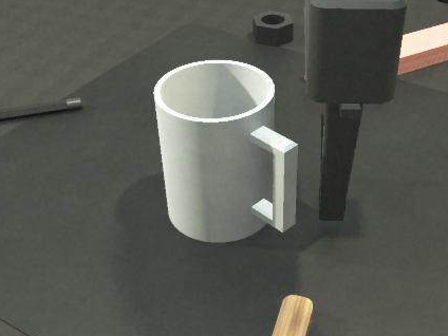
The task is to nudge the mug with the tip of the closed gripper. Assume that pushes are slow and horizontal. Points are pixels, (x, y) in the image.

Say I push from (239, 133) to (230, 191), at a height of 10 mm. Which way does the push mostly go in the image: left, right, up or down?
down

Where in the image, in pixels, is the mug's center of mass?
(224, 162)

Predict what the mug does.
It slides along with almost no turn.
